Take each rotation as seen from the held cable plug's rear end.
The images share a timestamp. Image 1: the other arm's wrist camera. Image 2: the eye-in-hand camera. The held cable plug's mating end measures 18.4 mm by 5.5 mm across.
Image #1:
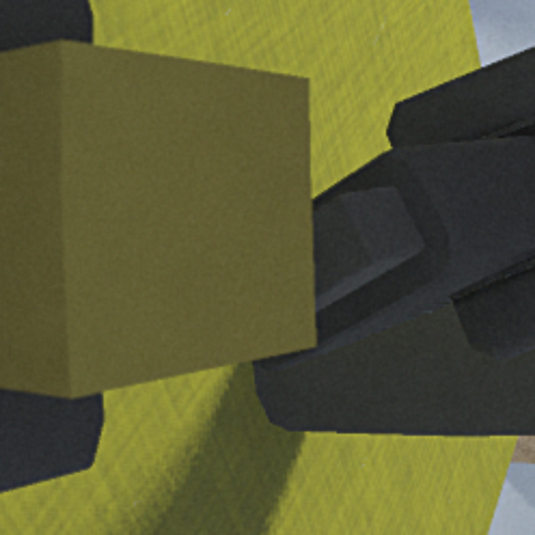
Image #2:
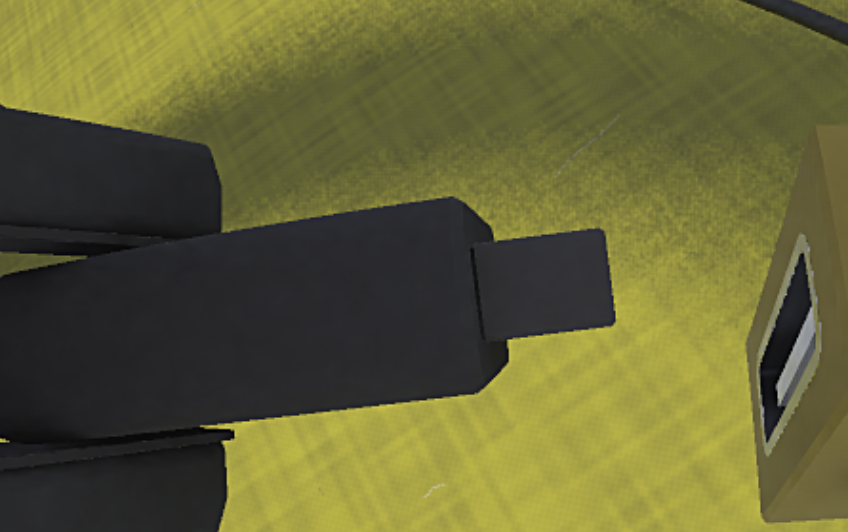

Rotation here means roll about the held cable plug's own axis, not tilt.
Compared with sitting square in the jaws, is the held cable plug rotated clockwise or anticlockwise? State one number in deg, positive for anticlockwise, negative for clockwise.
-2
